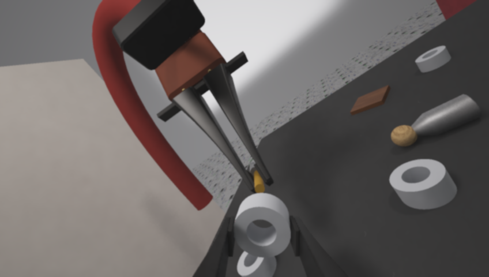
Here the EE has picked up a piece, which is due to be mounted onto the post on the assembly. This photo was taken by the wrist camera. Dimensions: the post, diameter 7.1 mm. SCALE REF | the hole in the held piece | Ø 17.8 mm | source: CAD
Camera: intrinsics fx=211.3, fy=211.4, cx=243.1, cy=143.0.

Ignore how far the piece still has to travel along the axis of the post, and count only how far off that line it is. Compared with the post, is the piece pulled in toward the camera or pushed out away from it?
Pushed out
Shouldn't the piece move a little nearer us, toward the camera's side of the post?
Yes
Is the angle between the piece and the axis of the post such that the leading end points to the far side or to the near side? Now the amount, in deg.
6° to the near side
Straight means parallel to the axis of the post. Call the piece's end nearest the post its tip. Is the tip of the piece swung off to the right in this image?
Yes.
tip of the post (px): [259, 188]
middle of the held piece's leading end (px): [263, 216]
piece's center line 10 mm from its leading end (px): [262, 225]
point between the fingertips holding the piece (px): [261, 227]
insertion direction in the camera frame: [0.03, -0.10, 0.99]
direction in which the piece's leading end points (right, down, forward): [0.15, -0.22, 0.96]
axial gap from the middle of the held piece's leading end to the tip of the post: 10.2 mm
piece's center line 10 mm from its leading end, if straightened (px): [264, 223]
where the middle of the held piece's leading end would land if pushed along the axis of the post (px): [262, 210]
